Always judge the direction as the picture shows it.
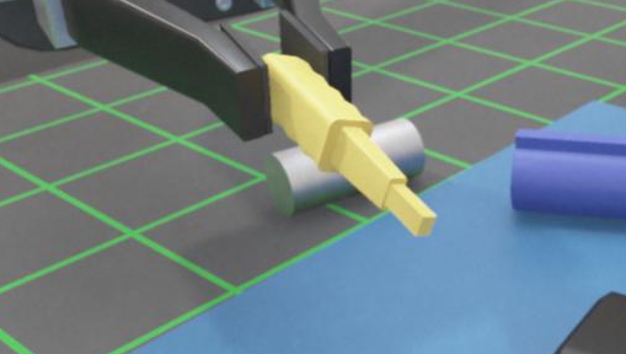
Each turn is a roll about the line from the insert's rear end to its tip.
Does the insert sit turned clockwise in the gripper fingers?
yes

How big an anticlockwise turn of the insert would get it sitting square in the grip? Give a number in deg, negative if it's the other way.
20
